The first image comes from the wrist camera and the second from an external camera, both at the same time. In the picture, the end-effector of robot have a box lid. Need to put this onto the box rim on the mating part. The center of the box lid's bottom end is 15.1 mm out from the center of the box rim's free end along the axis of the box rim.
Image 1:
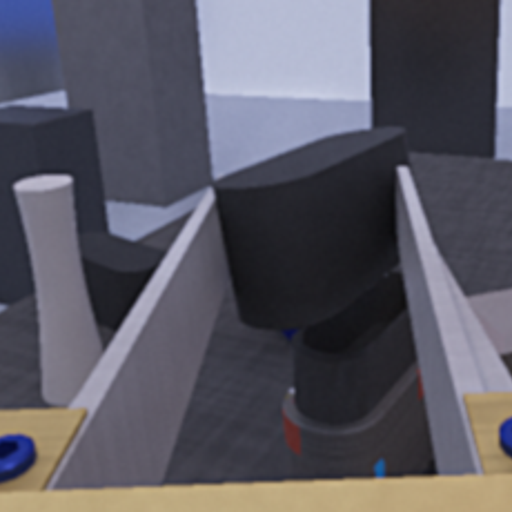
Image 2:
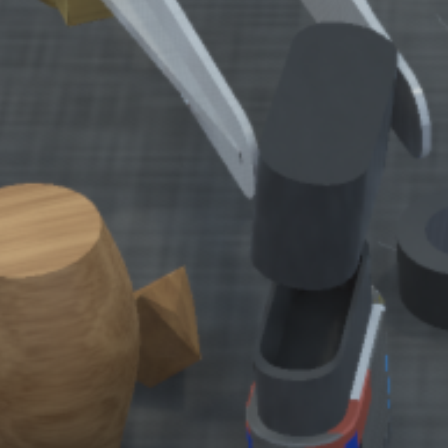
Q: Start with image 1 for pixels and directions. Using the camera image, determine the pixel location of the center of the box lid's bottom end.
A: x=338, y=276
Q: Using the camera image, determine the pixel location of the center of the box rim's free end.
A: x=368, y=308
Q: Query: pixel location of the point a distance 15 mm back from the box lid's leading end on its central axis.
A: x=327, y=214
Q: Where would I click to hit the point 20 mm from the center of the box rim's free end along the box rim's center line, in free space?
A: x=367, y=235
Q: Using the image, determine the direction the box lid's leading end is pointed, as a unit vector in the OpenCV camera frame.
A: [0.15, 0.96, 0.22]
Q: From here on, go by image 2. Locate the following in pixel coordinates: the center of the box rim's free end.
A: x=312, y=300
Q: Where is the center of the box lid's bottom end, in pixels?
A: x=318, y=206
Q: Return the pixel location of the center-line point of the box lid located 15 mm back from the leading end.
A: x=324, y=153
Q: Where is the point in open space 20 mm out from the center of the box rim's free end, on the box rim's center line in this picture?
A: x=306, y=229
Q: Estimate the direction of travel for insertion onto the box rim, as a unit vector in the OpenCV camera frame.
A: [-0.01, 0.70, 0.72]
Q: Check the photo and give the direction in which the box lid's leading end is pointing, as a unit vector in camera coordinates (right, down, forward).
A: [-0.16, 0.67, 0.72]
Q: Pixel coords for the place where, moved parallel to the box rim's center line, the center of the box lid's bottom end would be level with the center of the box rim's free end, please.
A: x=322, y=259
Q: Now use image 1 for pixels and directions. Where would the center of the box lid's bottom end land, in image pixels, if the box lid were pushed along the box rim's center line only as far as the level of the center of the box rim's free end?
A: x=340, y=333
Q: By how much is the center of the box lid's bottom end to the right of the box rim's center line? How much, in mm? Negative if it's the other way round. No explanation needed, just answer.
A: -7.2
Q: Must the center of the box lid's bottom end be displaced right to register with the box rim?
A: Yes
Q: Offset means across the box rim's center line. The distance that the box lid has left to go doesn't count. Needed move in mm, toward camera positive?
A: -12.9 mm
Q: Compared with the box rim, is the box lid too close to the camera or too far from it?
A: Too close
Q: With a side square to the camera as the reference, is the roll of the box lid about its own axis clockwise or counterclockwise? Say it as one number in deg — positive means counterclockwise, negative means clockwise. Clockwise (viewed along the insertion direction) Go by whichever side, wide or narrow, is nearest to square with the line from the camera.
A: -35
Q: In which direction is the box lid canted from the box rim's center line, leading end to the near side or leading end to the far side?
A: Near side
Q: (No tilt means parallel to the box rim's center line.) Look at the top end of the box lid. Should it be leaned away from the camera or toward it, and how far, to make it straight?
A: Toward the camera, 4 degrees
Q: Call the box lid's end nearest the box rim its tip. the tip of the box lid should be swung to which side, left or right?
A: left
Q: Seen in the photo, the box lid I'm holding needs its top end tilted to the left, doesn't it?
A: No
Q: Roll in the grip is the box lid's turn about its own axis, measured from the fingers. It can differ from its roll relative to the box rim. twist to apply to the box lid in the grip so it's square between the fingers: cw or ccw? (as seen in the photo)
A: ccw
